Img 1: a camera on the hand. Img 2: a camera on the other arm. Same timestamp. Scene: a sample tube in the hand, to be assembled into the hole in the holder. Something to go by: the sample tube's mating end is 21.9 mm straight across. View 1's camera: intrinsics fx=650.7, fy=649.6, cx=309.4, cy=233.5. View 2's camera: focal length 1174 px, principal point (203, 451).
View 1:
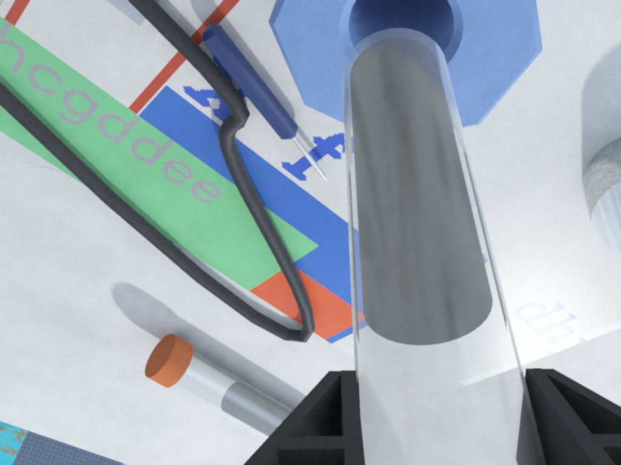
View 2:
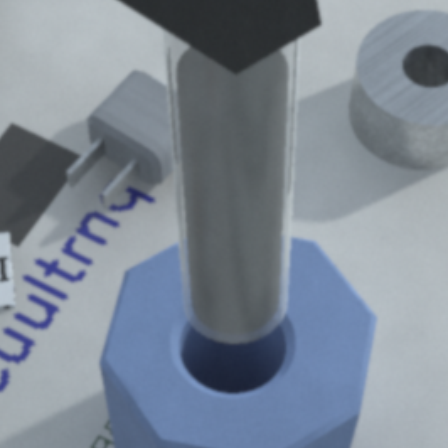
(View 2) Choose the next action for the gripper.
Tilt the sample tube's rear end 7 deg toward the viewer, pivoting on its leading end. Then push it straight in.
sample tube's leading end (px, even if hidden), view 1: (393, 72)
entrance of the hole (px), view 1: (400, 31)
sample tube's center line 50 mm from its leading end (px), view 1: (418, 248)
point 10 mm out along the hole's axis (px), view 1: (398, 54)
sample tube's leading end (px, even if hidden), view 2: (235, 303)
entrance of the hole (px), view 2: (232, 341)
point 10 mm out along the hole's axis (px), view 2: (233, 319)
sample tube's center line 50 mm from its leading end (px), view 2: (232, 125)
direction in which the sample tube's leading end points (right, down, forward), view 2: [0.03, 0.51, 0.86]
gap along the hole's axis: 17.4 mm
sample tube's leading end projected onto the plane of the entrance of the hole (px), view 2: (233, 343)
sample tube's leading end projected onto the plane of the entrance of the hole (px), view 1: (397, 31)

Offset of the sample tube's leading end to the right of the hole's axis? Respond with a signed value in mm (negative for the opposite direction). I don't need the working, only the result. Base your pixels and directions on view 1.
-0.6
